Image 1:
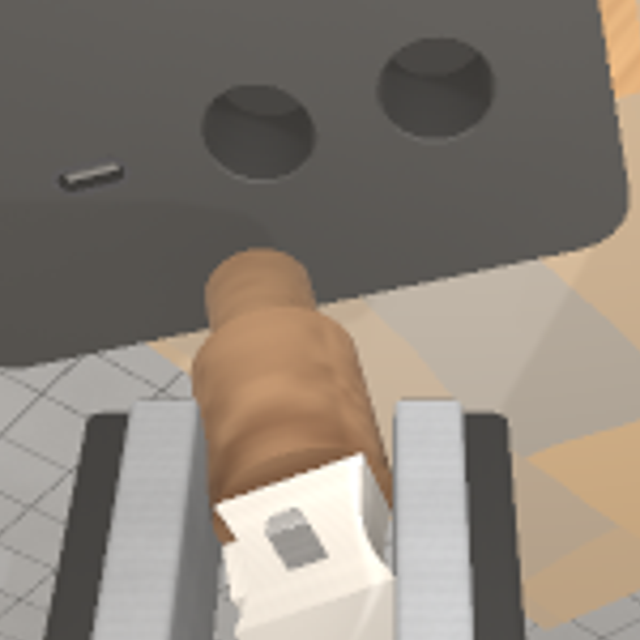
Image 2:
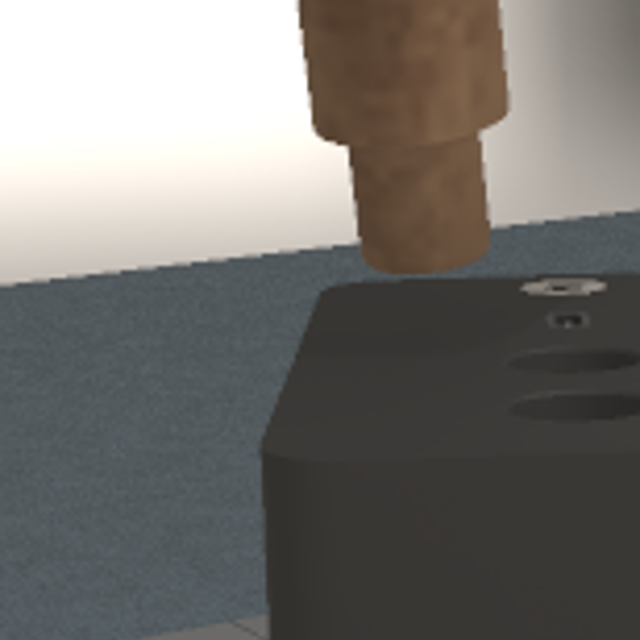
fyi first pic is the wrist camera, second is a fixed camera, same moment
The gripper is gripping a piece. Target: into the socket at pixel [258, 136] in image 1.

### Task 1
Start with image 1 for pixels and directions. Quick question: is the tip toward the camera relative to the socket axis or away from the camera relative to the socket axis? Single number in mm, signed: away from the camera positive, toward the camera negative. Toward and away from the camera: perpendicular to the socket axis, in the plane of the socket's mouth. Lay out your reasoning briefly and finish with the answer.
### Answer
Image 1: tip at (257, 288), socket at (258, 136)
Image 2: tip at (426, 252), socket at (573, 359)
Let g be the gap along the axis, d the offset away from image 1's camera, and s the offset to the right in image 1
s ≈ 1.9 mm
In image 1 it looks 18.0 mm out along the axis: 0.57 g + 0.82 d - 0.01 s = 18.0
In image 2 it looks 11.0 mm out along the axis: 0.98 g + 0.08 d - 0.17 s = 11.0
Solving: g = 10.3 mm, d = 14.8 mm
Answer: +14.8

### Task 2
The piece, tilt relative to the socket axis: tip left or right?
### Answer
left
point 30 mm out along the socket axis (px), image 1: (238, 307)
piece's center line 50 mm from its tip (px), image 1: (332, 634)
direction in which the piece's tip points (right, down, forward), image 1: [-0.21, -0.73, 0.65]
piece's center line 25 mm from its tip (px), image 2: (398, 9)
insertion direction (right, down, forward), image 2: [0.03, 0.99, 0.13]
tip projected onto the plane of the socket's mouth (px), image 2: (430, 354)
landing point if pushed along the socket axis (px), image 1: (262, 234)
